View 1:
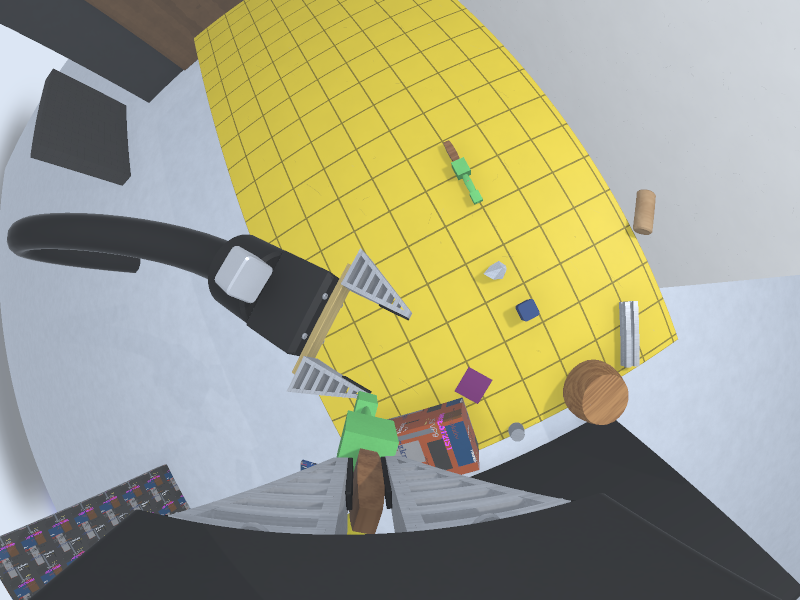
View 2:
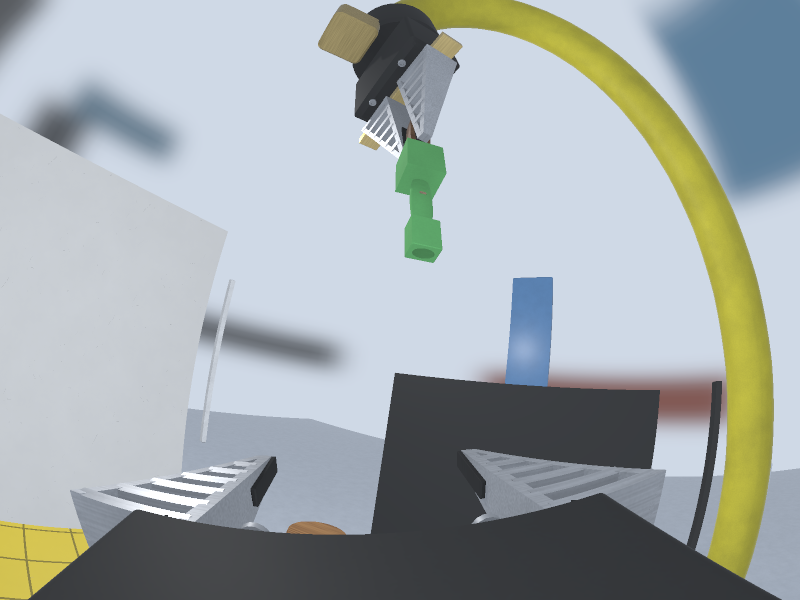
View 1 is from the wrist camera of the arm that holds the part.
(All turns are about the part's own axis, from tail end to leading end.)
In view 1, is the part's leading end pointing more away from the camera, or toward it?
Away

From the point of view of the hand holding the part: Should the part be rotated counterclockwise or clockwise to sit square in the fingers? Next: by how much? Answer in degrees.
16 degrees counterclockwise

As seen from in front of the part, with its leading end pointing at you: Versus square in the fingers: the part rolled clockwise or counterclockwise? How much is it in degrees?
16 degrees counterclockwise
